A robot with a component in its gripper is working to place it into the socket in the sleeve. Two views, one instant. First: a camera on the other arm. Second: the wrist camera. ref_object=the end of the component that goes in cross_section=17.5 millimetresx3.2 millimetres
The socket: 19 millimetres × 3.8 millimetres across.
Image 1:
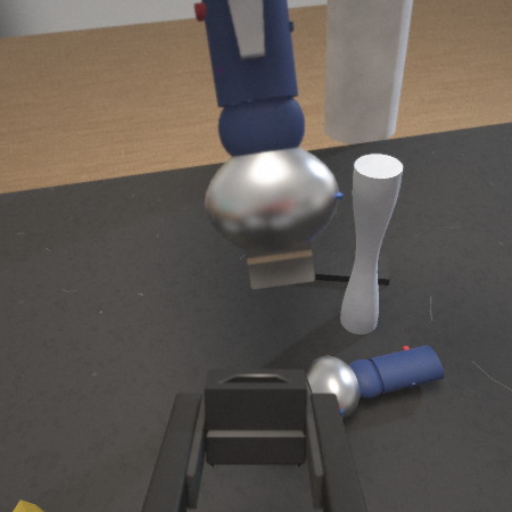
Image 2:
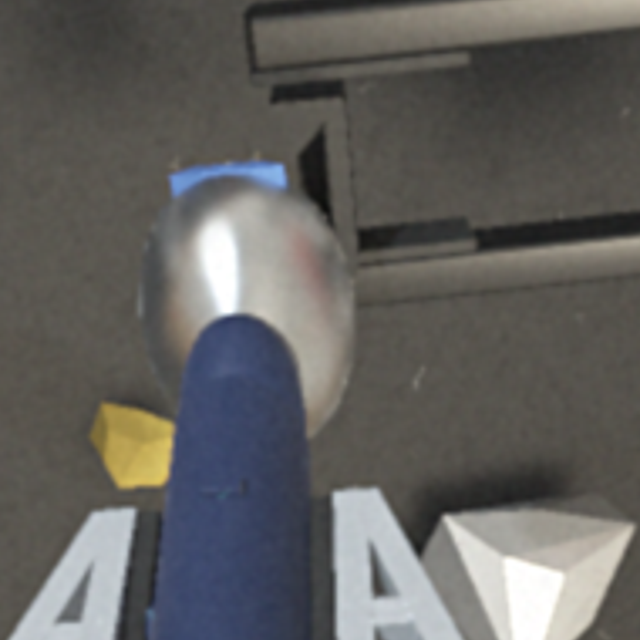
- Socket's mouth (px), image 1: (255,378)
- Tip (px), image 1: (283,283)
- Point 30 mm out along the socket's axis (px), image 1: (255,272)
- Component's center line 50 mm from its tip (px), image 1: (257,96)
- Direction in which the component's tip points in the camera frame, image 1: [0.14, 0.97, 0.20]
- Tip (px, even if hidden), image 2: (253,212)
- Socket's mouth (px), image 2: (315,193)
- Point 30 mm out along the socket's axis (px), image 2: (313,279)
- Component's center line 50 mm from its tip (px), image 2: (241,467)
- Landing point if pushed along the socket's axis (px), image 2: (261,147)
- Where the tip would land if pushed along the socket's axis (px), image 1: (282,366)
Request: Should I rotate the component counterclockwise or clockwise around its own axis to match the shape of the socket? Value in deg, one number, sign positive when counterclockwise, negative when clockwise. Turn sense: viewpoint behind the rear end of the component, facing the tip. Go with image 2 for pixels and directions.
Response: 0
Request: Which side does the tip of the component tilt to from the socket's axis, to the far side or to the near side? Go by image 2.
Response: Near side
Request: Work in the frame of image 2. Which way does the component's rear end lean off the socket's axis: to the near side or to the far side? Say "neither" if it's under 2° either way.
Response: Far side
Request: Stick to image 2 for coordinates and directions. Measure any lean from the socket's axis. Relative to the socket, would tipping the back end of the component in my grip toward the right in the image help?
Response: No
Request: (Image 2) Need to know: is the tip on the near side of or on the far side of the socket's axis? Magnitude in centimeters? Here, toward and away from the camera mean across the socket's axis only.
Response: Near side, 0.61 cm
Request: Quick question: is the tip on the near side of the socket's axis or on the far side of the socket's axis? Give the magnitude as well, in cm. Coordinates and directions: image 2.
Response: Near side, 0.61 cm
